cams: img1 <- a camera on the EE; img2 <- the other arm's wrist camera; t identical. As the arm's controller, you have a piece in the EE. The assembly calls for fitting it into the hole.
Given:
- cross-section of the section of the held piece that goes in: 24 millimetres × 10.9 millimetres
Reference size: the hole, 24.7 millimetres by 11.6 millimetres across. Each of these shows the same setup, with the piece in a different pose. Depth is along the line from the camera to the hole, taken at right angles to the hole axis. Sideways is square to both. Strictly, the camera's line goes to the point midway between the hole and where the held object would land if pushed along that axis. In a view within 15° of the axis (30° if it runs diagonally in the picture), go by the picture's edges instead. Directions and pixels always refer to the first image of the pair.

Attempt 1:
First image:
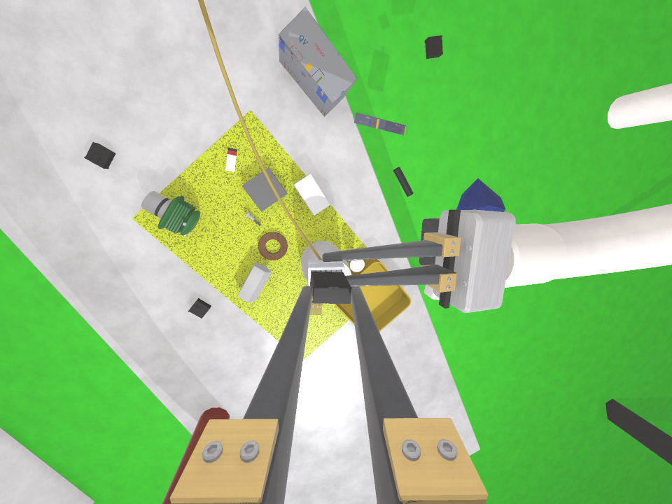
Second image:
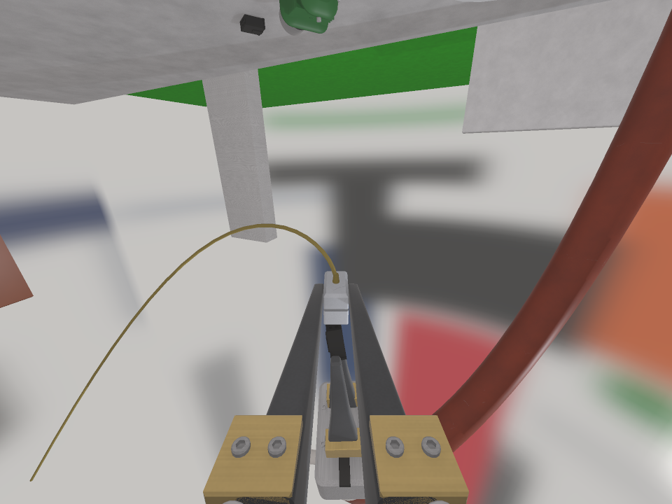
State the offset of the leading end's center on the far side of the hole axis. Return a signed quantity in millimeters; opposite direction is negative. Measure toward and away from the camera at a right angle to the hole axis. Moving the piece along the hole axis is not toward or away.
-2
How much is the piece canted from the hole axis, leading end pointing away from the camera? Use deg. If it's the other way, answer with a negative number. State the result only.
-8.3
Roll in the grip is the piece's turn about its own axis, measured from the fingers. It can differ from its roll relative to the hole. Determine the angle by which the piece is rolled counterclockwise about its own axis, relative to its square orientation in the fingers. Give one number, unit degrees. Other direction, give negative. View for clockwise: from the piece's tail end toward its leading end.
-6.5
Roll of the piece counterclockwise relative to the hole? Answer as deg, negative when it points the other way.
-5.7
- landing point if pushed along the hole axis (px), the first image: (325, 274)
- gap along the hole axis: 10 mm

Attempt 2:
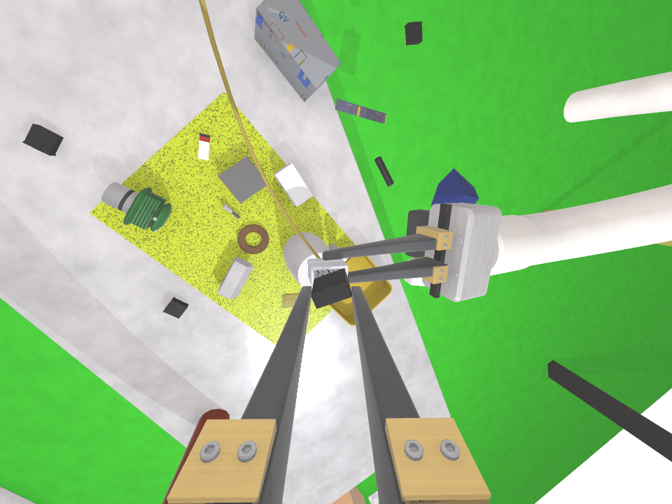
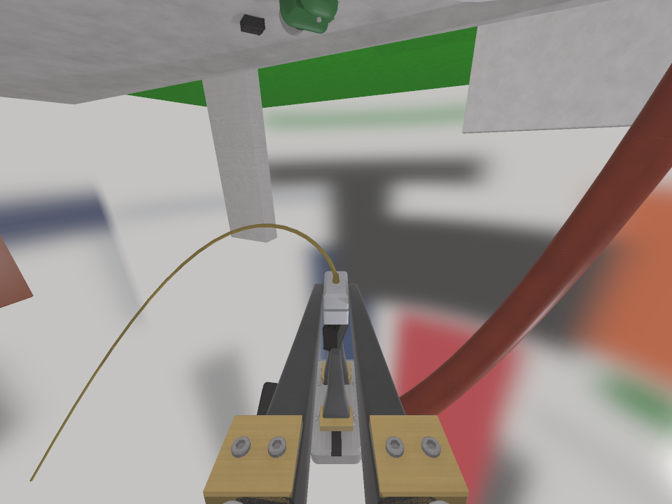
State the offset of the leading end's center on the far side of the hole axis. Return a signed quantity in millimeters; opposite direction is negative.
0
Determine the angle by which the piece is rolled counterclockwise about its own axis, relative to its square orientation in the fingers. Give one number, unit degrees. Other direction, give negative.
20.8
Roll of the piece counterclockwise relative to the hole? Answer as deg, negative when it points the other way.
20.8
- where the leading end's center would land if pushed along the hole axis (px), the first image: (330, 276)
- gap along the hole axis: 6 mm

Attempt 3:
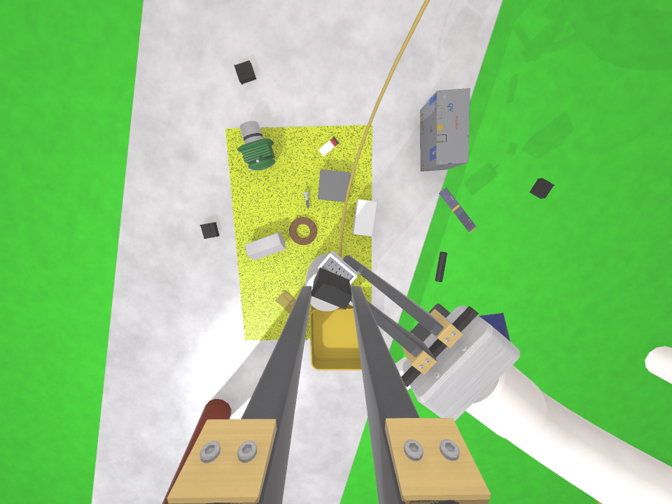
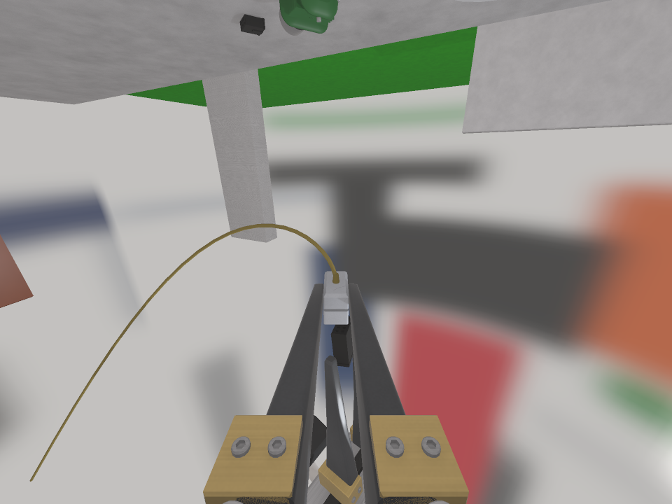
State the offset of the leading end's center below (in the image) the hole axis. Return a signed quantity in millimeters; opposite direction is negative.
3
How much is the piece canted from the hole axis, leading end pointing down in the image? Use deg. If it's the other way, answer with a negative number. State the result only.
-11.5
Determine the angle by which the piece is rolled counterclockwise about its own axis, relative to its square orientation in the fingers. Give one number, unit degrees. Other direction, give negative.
-24.1
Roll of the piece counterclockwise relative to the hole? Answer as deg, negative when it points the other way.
15.1
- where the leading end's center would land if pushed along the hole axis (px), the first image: (333, 276)
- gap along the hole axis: 14 mm

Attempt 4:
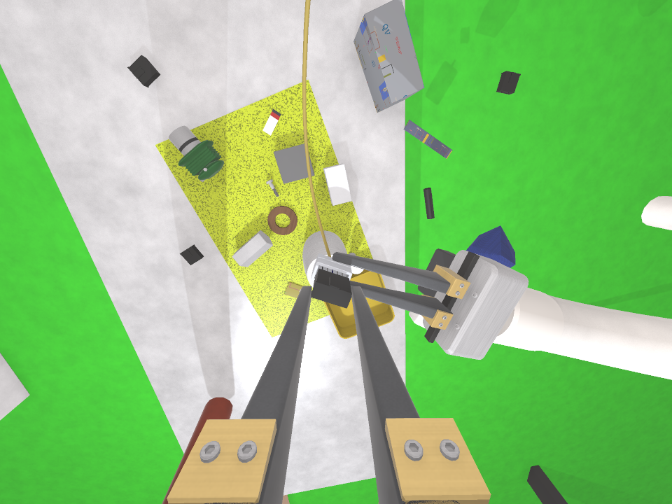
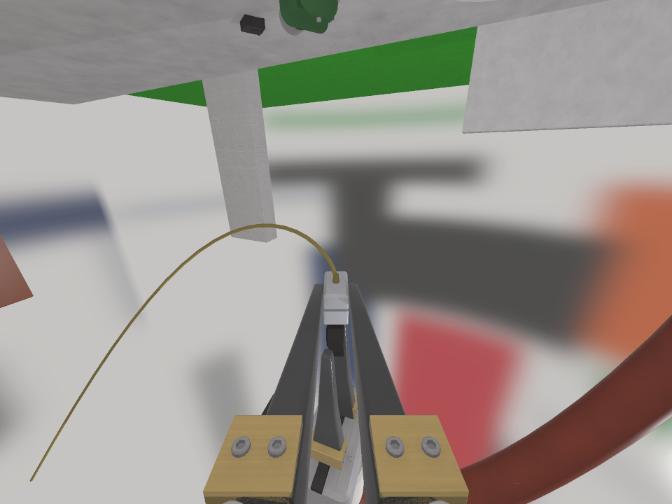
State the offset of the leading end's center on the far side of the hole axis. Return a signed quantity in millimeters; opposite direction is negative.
0
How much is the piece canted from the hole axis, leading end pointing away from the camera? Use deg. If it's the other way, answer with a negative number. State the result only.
-0.1
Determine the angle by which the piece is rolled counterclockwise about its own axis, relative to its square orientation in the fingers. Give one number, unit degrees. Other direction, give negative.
-19.0
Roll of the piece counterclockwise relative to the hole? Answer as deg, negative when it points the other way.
0.0
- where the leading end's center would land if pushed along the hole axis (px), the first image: (331, 276)
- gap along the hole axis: 6 mm

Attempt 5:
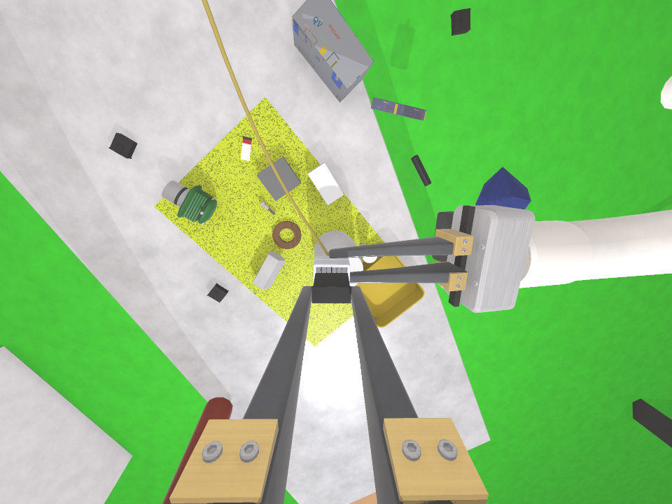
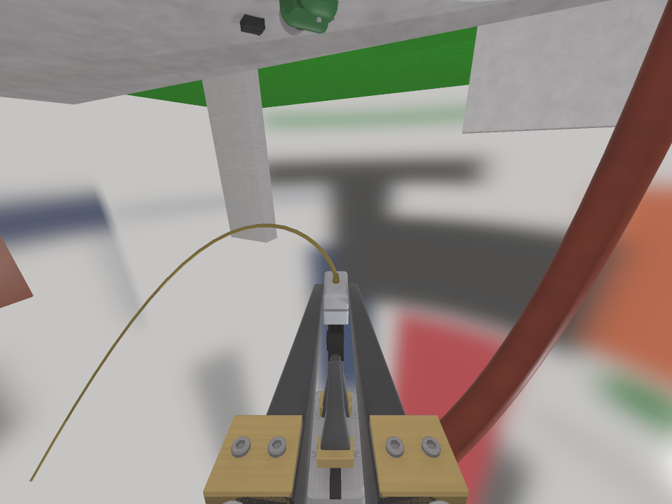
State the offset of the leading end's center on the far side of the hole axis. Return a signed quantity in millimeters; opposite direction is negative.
0
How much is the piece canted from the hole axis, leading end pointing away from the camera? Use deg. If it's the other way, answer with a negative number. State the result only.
0.0
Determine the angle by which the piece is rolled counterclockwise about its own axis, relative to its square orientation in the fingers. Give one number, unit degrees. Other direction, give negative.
0.0
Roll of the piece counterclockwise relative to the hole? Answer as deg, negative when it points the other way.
0.0
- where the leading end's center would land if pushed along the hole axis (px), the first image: (331, 274)
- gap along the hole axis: 11 mm

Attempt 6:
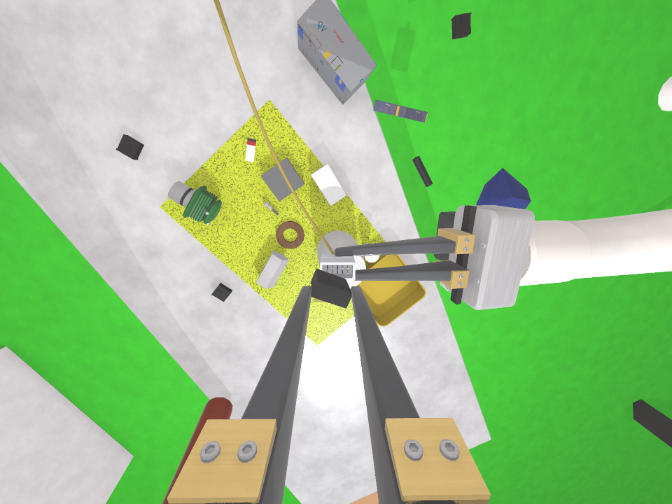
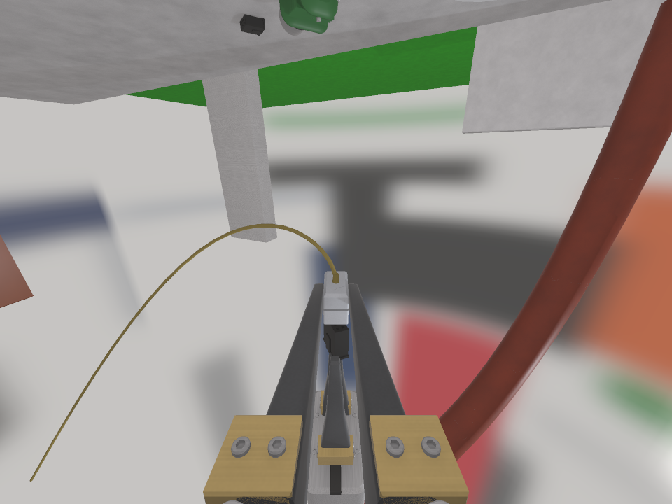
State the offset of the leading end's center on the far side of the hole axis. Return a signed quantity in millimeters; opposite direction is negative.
0
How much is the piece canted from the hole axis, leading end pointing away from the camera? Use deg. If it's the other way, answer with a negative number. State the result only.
0.6
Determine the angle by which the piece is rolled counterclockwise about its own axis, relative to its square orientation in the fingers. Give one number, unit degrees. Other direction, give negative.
-22.7
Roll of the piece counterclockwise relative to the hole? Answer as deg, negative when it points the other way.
-22.8
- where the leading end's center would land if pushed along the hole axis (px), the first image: (328, 271)
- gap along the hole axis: 17 mm
